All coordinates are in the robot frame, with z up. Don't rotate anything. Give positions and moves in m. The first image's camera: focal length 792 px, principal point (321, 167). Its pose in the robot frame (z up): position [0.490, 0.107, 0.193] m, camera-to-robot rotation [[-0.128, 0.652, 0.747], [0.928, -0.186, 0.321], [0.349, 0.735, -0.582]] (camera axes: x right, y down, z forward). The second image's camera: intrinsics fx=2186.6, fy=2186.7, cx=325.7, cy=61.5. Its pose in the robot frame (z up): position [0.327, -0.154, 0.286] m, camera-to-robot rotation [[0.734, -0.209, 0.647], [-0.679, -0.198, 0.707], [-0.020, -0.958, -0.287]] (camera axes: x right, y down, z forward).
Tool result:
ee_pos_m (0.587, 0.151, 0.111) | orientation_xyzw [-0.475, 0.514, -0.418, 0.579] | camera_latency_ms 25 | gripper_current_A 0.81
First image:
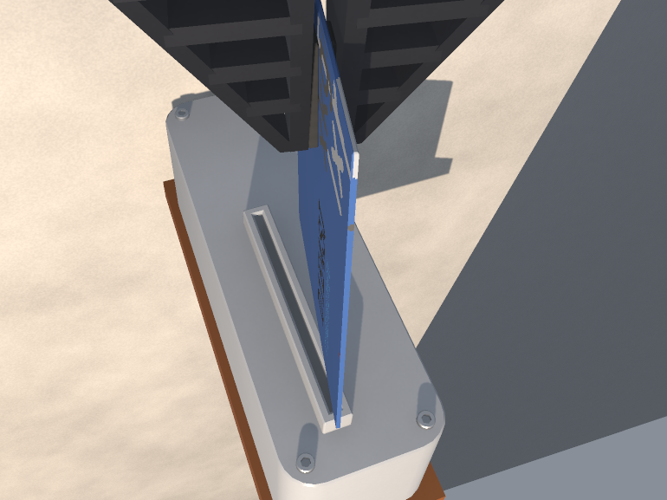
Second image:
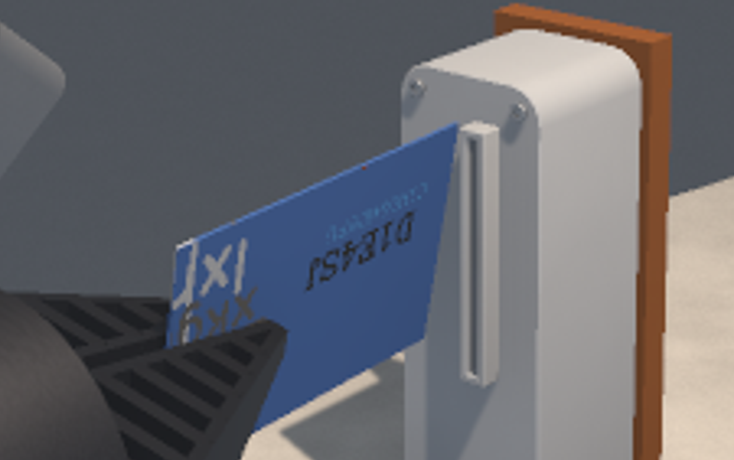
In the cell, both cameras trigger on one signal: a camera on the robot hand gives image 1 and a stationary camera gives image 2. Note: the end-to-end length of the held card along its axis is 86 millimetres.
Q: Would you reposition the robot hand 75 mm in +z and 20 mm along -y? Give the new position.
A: (0.587, 0.131, 0.186)
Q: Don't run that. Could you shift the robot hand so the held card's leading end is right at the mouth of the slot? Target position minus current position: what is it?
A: (0.007, -0.002, -0.008)
